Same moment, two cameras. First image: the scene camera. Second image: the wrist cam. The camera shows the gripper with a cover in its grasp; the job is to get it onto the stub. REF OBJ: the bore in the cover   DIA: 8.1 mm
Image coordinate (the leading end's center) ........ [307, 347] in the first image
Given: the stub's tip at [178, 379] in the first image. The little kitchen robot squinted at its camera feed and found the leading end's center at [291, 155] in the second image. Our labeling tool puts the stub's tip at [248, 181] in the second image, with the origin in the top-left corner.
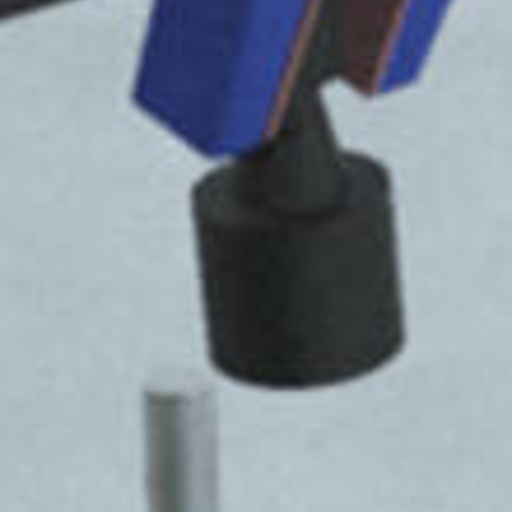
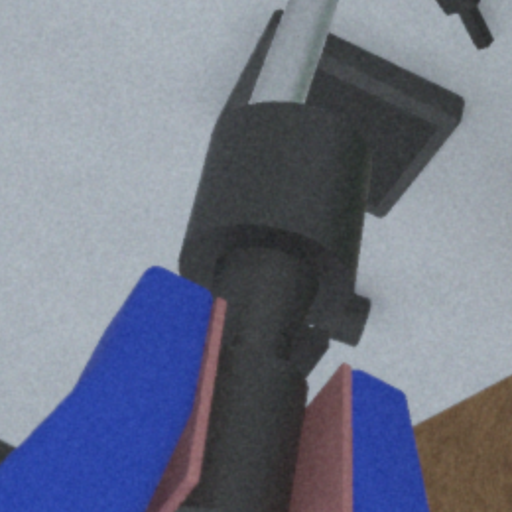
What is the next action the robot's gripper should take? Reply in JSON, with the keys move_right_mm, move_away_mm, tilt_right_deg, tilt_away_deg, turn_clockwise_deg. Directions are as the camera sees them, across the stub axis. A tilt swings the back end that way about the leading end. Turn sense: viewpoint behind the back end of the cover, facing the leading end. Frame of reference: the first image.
{"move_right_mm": -12.7, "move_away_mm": 11.0, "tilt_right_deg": 4, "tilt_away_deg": 4, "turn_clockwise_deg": 0}
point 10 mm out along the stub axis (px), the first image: [175, 288]
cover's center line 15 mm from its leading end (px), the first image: [293, 211]
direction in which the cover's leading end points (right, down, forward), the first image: [-0.01, 0.91, 0.42]
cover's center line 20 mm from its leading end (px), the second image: [262, 296]
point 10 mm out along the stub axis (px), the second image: [228, 238]
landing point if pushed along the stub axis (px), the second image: [305, 112]
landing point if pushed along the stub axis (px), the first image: [309, 416]
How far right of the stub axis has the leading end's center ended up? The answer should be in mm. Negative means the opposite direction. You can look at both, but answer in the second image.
4.0
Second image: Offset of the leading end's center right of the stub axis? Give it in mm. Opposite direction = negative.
4.0
